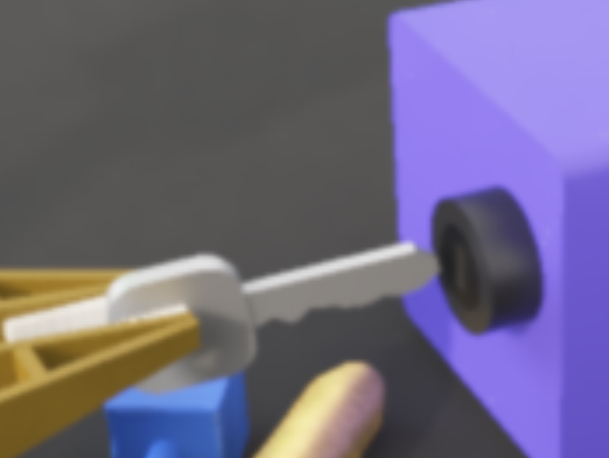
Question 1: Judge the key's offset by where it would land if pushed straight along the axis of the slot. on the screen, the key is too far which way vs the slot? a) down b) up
b

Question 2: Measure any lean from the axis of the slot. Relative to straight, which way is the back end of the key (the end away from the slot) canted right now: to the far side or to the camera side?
Far side

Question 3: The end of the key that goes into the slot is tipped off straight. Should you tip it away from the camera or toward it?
away

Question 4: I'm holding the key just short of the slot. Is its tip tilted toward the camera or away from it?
Toward the camera.
